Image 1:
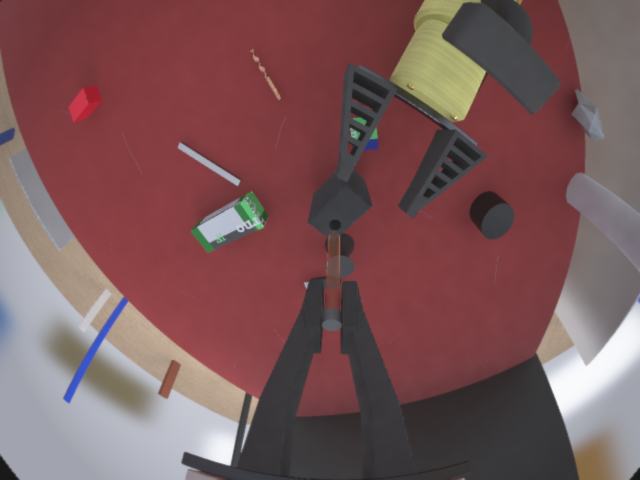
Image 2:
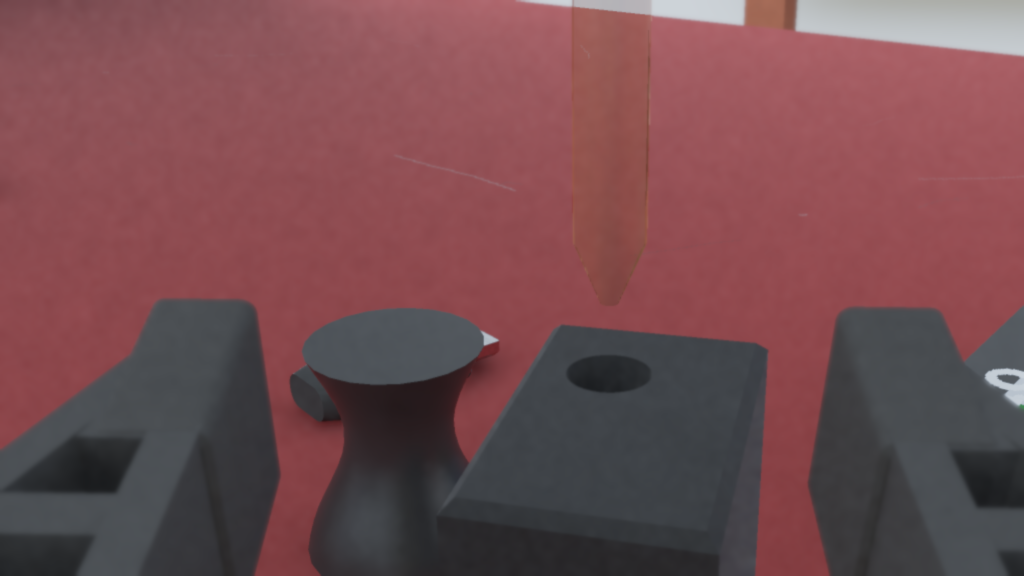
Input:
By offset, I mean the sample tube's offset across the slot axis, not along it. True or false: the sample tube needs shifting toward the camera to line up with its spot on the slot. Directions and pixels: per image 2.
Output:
True
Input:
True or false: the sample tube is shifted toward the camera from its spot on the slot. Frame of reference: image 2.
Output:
False
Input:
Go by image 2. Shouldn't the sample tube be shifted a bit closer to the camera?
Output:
Yes
